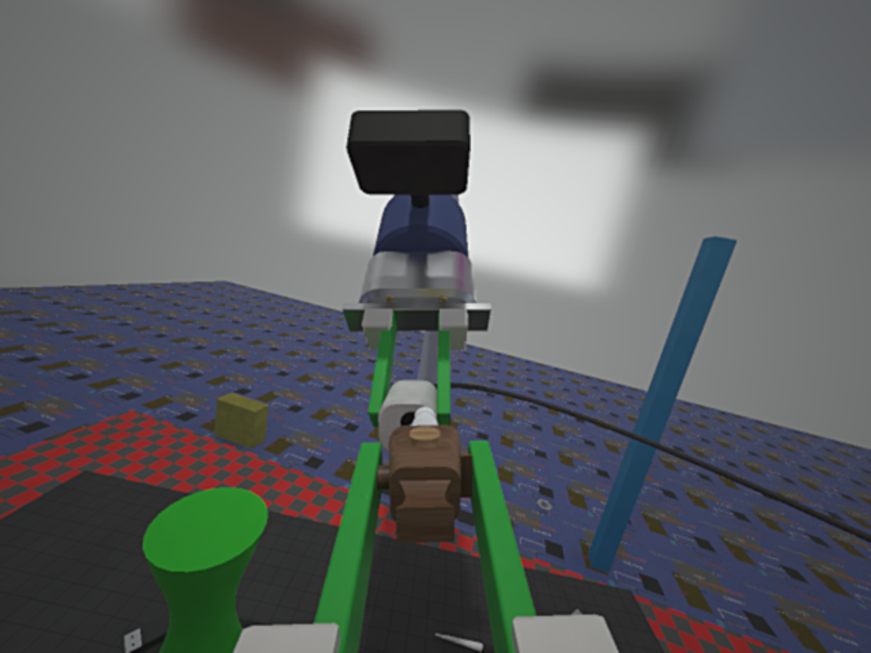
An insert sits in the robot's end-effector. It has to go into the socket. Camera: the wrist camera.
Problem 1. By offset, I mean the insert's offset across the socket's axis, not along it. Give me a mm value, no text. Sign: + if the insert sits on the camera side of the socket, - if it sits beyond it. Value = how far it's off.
6.4
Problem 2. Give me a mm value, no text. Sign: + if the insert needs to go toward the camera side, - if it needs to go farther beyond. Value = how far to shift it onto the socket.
-6.4
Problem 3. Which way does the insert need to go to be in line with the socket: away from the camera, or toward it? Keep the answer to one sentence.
It needs to go away from the camera.
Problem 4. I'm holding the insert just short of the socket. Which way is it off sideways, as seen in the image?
Right.
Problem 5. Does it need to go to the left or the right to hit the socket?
left
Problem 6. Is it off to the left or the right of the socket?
right
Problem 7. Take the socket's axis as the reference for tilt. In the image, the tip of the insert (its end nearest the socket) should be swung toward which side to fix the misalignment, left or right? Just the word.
right
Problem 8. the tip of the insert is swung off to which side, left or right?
left
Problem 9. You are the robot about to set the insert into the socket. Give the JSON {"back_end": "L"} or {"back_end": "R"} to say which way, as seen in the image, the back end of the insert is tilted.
{"back_end": "R"}
